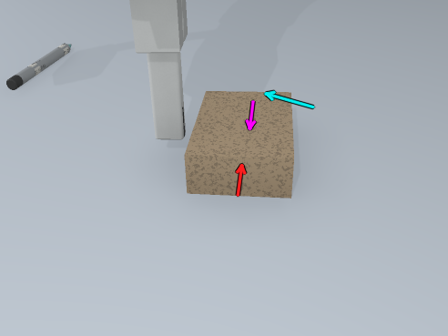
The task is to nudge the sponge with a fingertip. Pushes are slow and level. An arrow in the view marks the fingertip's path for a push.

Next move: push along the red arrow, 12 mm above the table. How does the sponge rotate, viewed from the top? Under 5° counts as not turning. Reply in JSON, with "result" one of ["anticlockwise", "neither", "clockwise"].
{"result": "neither"}
